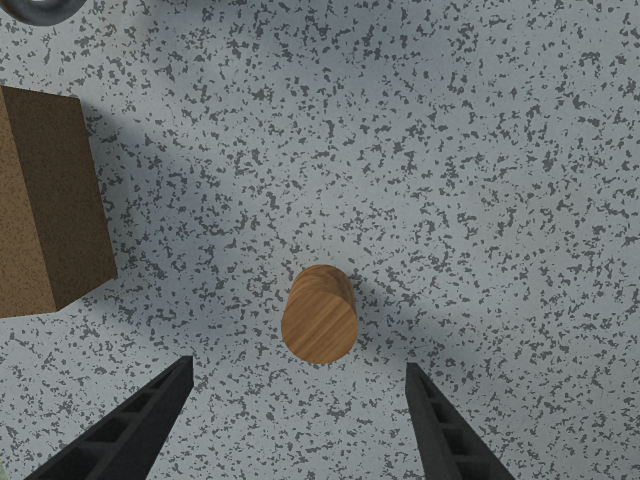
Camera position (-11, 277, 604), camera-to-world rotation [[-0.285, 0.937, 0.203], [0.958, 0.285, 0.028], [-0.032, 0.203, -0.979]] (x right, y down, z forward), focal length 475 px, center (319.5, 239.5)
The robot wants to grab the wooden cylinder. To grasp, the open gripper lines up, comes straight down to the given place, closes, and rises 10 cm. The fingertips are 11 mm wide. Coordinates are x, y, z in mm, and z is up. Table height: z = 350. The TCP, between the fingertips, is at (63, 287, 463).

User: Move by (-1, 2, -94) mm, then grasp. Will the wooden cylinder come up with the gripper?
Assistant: Yes

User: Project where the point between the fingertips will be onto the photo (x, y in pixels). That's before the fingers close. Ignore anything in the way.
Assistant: (317, 287)

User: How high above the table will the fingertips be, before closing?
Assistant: 19 mm

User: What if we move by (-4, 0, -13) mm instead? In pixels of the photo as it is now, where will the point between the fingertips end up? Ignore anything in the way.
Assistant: (304, 346)

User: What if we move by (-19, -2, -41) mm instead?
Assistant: (315, 282)

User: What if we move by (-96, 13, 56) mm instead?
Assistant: (504, 52)

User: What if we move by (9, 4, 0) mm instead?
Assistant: (303, 402)
